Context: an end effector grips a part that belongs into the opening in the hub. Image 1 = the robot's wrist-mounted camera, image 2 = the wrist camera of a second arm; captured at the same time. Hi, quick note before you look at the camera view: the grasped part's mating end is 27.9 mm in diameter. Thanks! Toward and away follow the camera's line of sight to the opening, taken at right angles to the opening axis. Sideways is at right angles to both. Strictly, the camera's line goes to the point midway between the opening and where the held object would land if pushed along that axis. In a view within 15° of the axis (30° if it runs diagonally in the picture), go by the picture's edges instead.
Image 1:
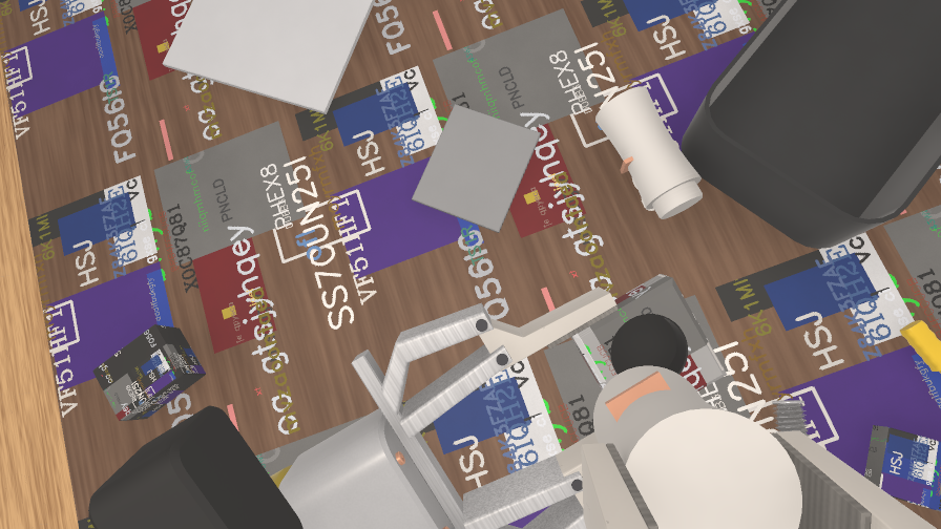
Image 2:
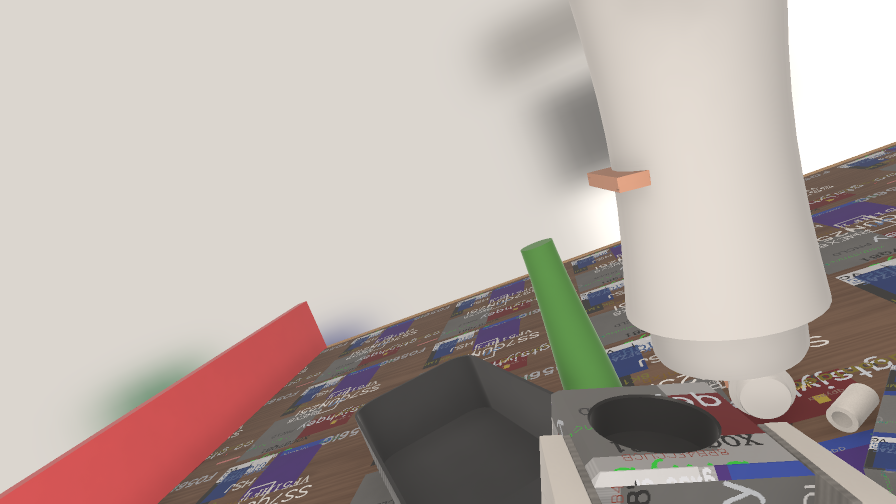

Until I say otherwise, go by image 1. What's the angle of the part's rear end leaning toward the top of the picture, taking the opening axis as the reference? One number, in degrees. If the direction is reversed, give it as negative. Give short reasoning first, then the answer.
Leading end at (644, 414)
50 mm back along its center line: (679, 458)
If it were straight, that would be at (706, 486)
The difference has a component of 25.8 px toward the top of the picture
At about 3.81 px/mm, that's 25.8 / 3.81 = 6.8 mm
Its rear end leans asin(6.8 / 50) = 8° that way, so its leading end points toward the bottom of the picture
Answer: 8

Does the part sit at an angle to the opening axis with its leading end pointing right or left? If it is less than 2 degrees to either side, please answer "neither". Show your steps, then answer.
Leading end at (644, 414)
50 mm back along its center line: (679, 458)
If it were straight, that would be at (706, 486)
The difference has a component of 26.4 px left
At about 3.95 px/mm, that's 26.4 / 3.95 = 6.7 mm
Its rear end leans asin(6.7 / 50) = 8° that way, so its leading end points right
Answer: Right

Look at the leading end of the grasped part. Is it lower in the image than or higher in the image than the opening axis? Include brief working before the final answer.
Leading end at (644, 414), opening at (649, 352)
Gap along the axis ≈ 22.6 mm
Pushed straight in, it lands at (625, 393)
Its miss has a component of 41.1 px toward the bottom of the picture
Scale that way ≈ 2.58 px/mm
Offset = 41.1 / 2.58 = 15.9 mm
Answer: Lower

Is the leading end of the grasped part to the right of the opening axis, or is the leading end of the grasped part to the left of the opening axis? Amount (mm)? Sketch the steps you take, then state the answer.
Leading end at (644, 414), opening at (649, 352)
Gap along the axis ≈ 22.6 mm
Pushed straight in, it lands at (625, 393)
Its miss has a component of 22.7 px left
Scale that way ≈ 2.63 px/mm
Offset = 22.7 / 2.63 = 8.6 mm
Answer: 8.6 mm left

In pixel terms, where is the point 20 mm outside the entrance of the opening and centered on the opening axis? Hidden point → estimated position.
(668, 366)

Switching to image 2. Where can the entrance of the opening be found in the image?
(651, 420)

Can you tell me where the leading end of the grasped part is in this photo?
(727, 348)

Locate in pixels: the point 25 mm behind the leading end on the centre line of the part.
(709, 228)

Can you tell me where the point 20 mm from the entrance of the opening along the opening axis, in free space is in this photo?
(651, 339)

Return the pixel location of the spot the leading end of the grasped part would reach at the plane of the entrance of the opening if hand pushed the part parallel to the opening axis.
(725, 453)

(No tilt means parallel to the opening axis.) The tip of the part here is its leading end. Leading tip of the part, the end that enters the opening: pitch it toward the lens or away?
Toward the lens

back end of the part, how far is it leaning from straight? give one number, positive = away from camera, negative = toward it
-7°

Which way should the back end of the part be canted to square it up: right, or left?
It should be canted right.

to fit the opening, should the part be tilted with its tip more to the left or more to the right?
left
